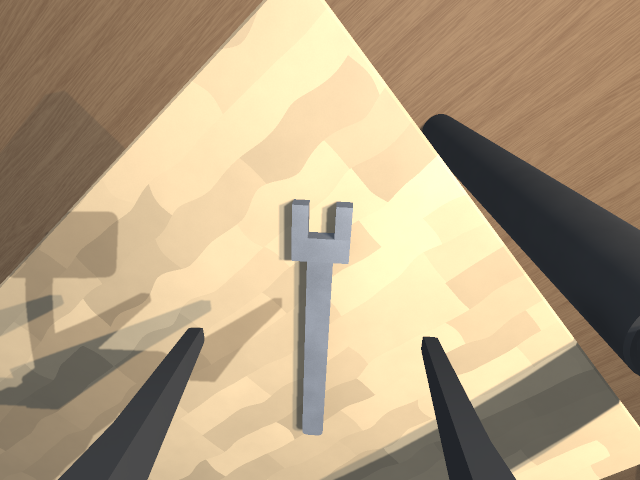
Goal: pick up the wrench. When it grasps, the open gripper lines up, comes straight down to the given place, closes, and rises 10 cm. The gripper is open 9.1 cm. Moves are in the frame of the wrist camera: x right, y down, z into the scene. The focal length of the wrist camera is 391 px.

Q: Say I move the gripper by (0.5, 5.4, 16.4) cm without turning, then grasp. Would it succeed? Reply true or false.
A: true

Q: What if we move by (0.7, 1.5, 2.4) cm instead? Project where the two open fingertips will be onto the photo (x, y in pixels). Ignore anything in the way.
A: (233, 353) and (423, 361)

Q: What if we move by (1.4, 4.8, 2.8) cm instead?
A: (249, 418) and (436, 427)

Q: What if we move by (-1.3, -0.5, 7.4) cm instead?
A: (218, 296) and (367, 301)

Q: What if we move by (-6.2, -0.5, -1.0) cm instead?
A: (39, 326) and (267, 335)

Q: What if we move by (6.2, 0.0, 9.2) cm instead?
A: (339, 299) and (479, 304)

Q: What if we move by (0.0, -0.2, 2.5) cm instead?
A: (219, 317) and (408, 324)
